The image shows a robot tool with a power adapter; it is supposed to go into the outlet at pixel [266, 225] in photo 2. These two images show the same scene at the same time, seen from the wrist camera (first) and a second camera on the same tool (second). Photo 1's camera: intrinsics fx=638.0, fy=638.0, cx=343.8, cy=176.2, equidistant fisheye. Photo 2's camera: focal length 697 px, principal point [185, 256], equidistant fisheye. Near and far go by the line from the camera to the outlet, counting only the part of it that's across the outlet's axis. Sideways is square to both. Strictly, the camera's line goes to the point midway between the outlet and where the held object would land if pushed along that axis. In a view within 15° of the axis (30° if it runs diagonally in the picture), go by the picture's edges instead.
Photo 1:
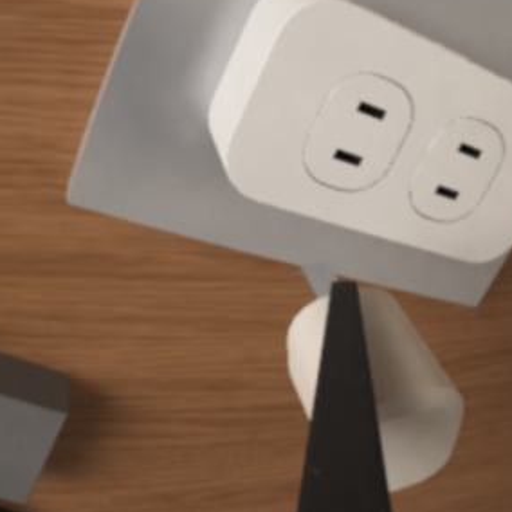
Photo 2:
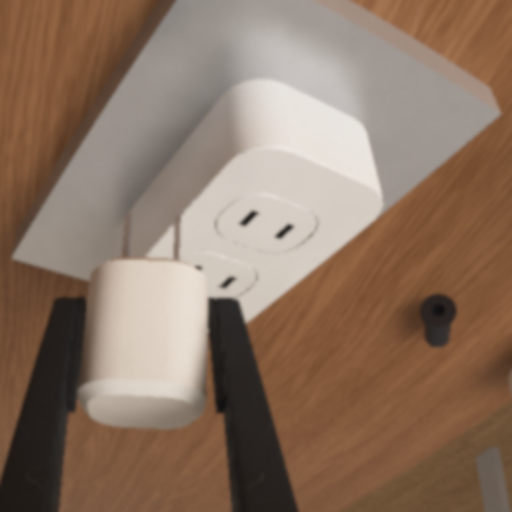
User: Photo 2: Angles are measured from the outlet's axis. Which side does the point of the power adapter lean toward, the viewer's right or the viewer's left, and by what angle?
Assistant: The viewer's right, 2°
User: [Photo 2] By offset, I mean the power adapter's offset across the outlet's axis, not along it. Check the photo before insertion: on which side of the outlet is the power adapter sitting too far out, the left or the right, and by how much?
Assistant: The left, 31 mm
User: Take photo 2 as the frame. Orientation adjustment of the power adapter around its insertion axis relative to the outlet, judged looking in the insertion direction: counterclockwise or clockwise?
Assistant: clockwise
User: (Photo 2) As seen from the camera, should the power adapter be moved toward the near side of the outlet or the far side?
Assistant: far
